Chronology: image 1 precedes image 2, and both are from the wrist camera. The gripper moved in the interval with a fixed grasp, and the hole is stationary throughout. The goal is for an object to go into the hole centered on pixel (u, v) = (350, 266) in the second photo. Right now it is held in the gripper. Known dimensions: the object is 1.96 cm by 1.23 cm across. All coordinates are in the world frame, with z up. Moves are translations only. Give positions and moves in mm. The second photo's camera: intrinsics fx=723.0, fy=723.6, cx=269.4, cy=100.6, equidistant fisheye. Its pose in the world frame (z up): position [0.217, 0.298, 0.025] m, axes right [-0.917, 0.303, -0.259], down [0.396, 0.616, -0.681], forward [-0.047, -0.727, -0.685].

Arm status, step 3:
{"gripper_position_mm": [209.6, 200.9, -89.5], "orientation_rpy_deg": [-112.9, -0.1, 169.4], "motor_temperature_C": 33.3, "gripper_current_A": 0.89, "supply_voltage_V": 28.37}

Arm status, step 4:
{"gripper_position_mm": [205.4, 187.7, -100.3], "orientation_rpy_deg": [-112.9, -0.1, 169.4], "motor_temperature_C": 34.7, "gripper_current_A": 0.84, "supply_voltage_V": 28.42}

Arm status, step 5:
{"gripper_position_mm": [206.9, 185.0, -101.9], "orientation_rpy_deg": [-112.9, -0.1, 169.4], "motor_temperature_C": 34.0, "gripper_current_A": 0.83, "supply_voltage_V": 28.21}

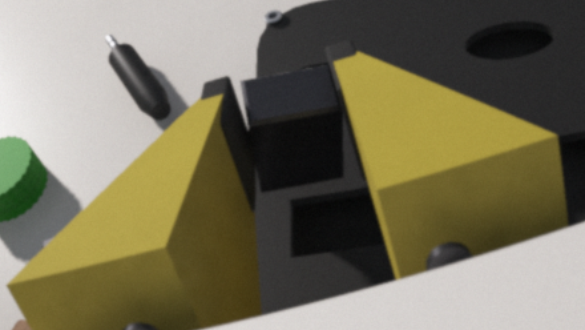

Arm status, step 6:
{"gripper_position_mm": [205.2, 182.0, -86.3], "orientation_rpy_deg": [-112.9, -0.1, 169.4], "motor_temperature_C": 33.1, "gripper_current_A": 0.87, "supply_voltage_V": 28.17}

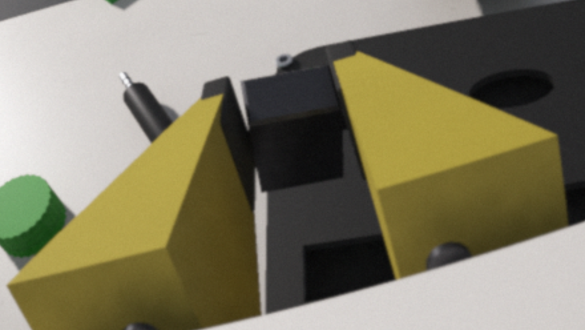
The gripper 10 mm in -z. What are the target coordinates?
[205.2, 182.0, -96.3]
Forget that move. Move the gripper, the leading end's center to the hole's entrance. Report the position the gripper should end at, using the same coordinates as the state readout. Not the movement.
[203.1, 200.0, -108.6]
